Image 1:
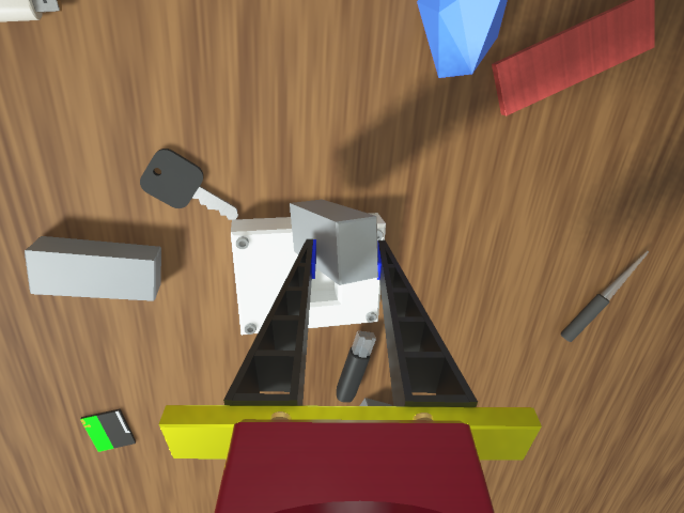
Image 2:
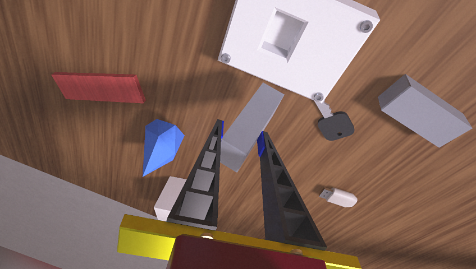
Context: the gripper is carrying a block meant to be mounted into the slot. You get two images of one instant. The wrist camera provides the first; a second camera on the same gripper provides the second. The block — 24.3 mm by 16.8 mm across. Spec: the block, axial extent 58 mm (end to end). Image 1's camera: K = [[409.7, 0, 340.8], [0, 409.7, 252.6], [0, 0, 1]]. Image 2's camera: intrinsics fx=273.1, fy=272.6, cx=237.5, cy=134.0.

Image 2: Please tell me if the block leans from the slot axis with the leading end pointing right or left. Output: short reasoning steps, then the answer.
Leading end at (268, 99)
50 mm back along its center line: (235, 148)
If it were straight, that would be at (256, 146)
The difference has a component of 20.9 px left
At about 1.67 px/mm, that's 20.9 / 1.67 = 12.5 mm
Its rear end leans asin(12.5 / 50) = 14° that way, so its leading end points right
So: Right

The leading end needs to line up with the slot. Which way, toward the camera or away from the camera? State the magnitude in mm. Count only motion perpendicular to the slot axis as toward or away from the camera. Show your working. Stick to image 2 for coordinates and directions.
Image 2: leading end at (268, 99), slot at (281, 36)
Image 1: leading end at (307, 225), slot at (323, 284)
Let g be the gap along the axis, d the offset away from image 2's camera, and s the offset to the right in image 2
s ≈ 1.9 mm
In image 2 it looks 42.7 mm out along the axis: 0.38 g + 0.93 d - 0.01 s = 42.7
In image 1 it looks -30.3 mm out along the axis: 0.53 g - 0.85 d - 0.06 s = -30.3
Solving: g = 10.1 mm, d = 41.8 mm
So: Toward, 41.8 mm

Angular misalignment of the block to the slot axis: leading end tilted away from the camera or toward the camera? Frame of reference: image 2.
Toward

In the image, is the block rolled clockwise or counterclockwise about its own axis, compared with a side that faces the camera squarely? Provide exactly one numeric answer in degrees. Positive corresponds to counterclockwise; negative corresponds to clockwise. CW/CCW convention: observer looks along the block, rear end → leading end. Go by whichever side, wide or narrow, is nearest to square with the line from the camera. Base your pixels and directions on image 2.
6
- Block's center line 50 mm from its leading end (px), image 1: (349, 246)
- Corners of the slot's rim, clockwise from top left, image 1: (306, 265), (339, 262), (338, 302), (307, 304)
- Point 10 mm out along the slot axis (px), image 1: (325, 293)
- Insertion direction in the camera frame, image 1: [-0.19, -0.44, 0.88]
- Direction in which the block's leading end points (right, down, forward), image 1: [-0.40, -0.23, 0.89]
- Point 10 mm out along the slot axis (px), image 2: (279, 43)
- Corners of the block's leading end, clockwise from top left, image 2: (264, 83), (283, 94), (272, 114), (255, 103)
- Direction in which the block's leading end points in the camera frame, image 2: [0.47, -0.67, 0.57]
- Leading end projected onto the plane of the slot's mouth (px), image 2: (270, 91)
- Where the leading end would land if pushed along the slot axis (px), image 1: (305, 217)
